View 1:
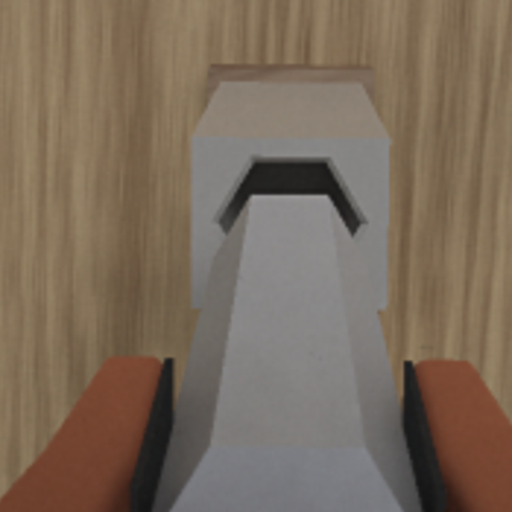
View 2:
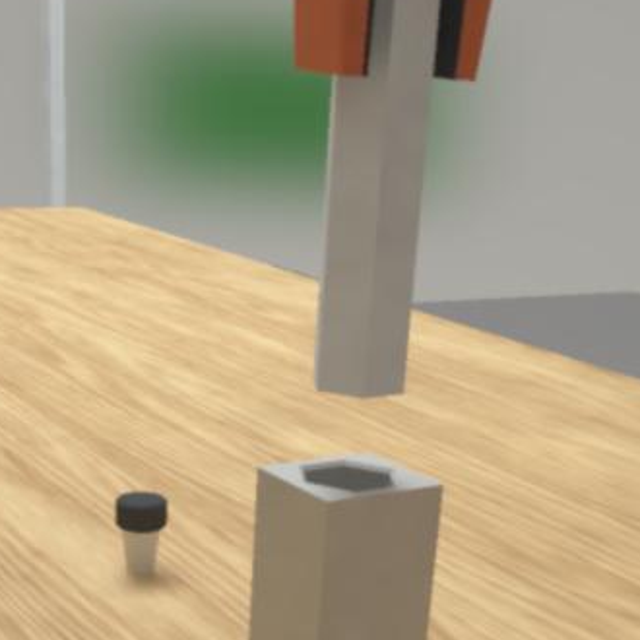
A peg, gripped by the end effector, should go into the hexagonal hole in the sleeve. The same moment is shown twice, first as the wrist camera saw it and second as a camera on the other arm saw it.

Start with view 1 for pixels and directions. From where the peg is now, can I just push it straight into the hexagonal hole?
Yes. It's lined up and straight, so guide it straight in.
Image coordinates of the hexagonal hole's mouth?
(289, 224)
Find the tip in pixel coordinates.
(289, 258)
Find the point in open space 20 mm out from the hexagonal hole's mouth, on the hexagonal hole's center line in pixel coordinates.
(289, 256)
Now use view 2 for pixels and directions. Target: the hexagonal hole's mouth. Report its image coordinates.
(349, 475)
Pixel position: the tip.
(357, 386)
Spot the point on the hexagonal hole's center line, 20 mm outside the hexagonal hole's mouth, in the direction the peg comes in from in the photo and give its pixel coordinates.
(356, 385)
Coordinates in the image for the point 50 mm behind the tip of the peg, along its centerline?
(376, 138)
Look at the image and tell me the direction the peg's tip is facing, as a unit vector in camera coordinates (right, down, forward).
[-0.05, 0.92, 0.39]
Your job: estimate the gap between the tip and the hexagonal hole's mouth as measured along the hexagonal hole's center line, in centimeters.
2.0 cm
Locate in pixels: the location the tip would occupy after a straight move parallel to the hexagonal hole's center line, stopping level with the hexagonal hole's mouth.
(350, 476)
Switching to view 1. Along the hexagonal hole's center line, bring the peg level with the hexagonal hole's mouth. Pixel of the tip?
(289, 227)
